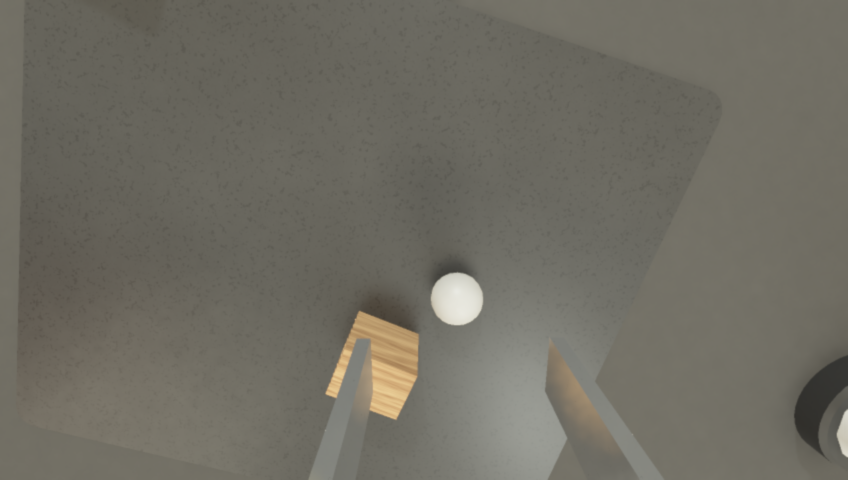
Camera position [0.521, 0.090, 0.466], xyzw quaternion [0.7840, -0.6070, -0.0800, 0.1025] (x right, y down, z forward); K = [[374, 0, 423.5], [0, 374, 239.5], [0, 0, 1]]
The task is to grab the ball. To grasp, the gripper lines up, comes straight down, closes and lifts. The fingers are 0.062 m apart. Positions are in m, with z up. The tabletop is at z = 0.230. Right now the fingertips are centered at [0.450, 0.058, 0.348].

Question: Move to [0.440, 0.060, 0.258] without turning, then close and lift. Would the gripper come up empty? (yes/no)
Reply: yes
